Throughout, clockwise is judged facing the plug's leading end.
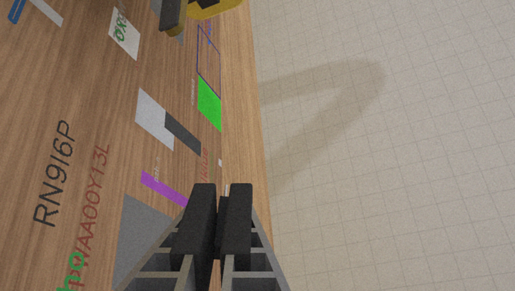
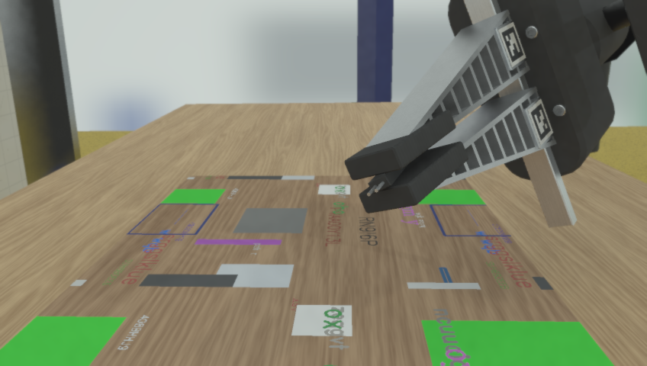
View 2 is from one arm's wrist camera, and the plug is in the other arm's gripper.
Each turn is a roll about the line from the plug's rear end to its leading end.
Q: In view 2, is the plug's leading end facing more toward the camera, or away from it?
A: toward
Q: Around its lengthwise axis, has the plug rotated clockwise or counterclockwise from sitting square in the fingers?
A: counterclockwise
